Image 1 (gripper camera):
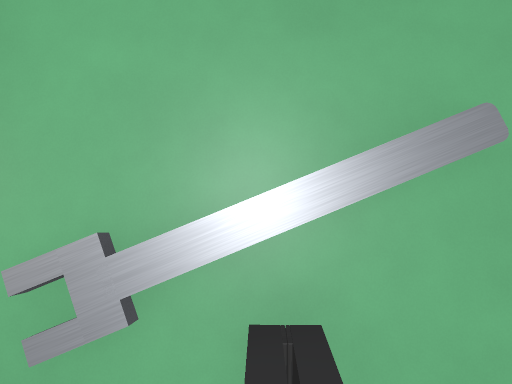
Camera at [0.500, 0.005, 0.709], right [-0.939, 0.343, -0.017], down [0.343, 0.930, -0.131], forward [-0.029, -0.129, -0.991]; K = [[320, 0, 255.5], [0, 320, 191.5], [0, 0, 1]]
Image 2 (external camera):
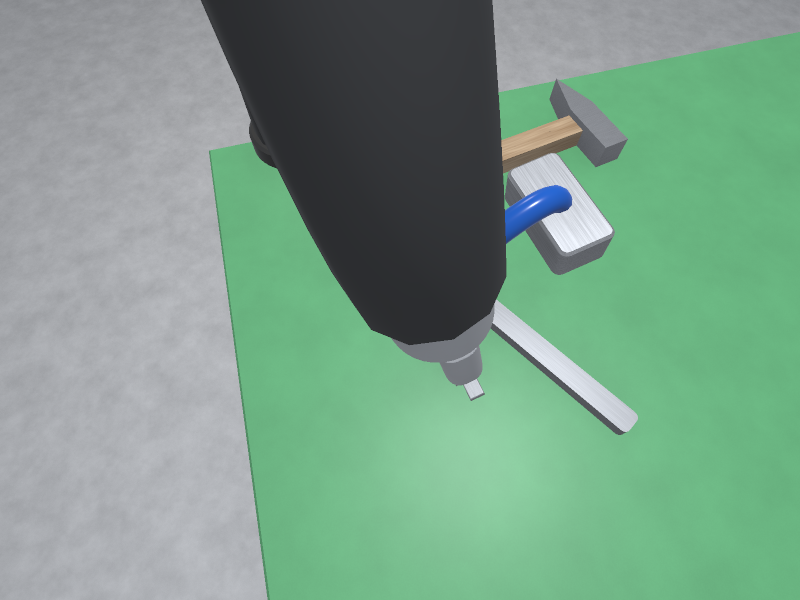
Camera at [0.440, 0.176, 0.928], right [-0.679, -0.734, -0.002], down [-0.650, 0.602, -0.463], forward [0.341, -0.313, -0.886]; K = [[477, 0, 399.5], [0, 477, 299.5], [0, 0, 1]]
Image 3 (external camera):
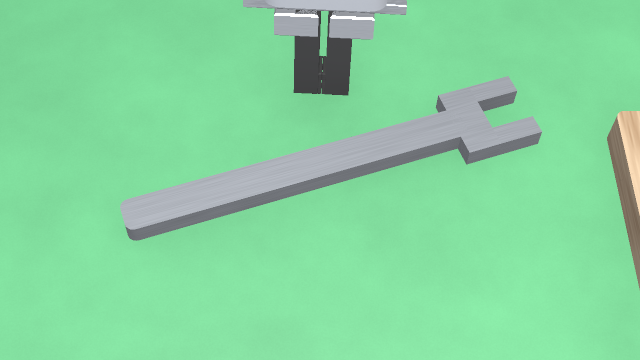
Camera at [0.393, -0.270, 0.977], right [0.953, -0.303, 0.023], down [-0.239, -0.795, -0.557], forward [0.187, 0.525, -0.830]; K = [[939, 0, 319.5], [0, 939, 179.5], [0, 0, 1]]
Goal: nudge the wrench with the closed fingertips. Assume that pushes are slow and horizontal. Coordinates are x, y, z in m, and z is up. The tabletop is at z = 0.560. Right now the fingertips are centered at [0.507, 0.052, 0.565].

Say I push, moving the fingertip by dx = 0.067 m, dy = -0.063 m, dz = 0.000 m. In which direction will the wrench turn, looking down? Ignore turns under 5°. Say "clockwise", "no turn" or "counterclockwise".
clockwise

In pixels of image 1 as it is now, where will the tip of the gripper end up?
[93, 257]

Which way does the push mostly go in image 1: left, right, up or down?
left

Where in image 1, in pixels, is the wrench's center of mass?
[243, 225]
